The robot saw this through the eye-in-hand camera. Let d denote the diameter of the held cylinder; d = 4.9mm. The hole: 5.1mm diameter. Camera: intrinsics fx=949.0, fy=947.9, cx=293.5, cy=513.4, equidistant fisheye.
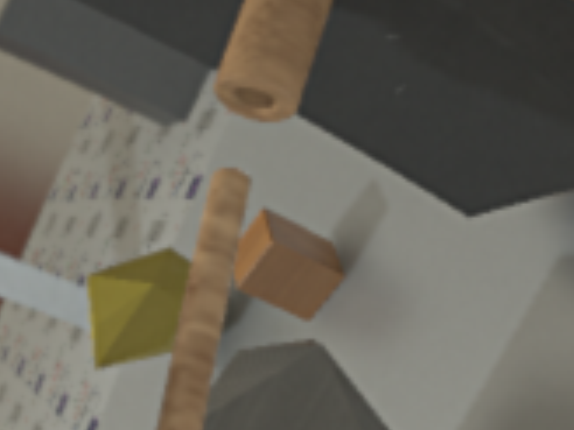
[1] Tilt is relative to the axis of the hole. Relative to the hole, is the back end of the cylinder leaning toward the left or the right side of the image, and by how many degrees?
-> Toward the right side, 5 degrees
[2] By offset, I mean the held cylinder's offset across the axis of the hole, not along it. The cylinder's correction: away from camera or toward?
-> Toward the camera.
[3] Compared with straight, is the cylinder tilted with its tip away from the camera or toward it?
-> It's tilted with its tip away from the camera.
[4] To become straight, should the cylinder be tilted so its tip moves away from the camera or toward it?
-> It should be tilted so its tip moves toward the camera.
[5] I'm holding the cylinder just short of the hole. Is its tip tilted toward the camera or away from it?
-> Away from the camera.
